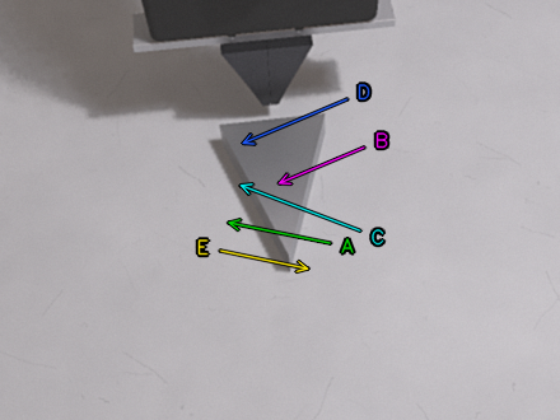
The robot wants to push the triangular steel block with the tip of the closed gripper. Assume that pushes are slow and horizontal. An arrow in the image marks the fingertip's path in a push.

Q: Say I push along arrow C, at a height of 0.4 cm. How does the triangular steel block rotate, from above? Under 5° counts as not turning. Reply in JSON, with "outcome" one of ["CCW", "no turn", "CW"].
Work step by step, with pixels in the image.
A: The push goes from [360, 230] to [241, 185].
In the image, it goes mostly left.
The center of mass is at [278, 171]. Projected to the push's height, it's at [278, 176].
The push's line passes below the center of mass.
Pushing left, below the center of mass, turns it clockwise.
Answer: {"outcome": "CW"}
